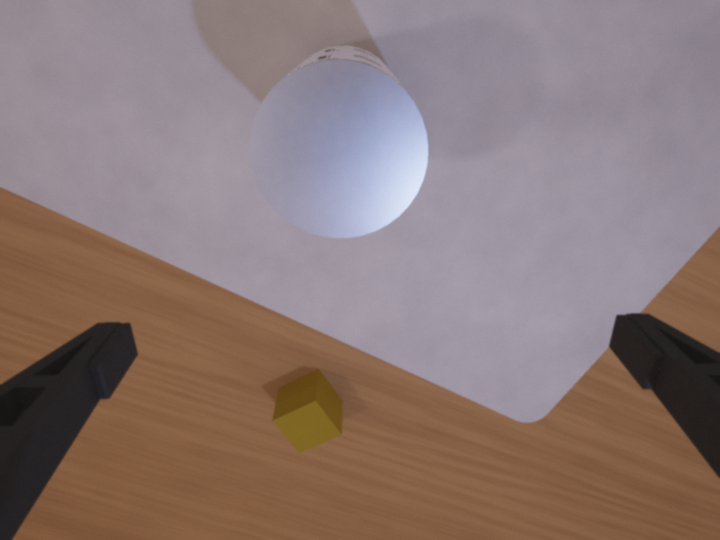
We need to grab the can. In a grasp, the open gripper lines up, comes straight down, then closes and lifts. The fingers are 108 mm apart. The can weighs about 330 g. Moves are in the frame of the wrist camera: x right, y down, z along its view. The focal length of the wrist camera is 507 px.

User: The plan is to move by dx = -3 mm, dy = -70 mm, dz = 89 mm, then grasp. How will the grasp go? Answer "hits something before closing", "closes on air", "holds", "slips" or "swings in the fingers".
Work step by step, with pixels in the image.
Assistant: Open fingertips: (226, 133) and (494, 130)
Their height above the table: 101 mm
Way in: clear.
The fingers overlap it by 21 mm from their tips.
Width at the pads: 66 mm
Once gripped, the pads press on it head-on.
Weight: about 330 g
Center of mass: (342, 125), 5 mm horizontally from the middle of where it's gripped
The pads can hold that.
Answer: holds
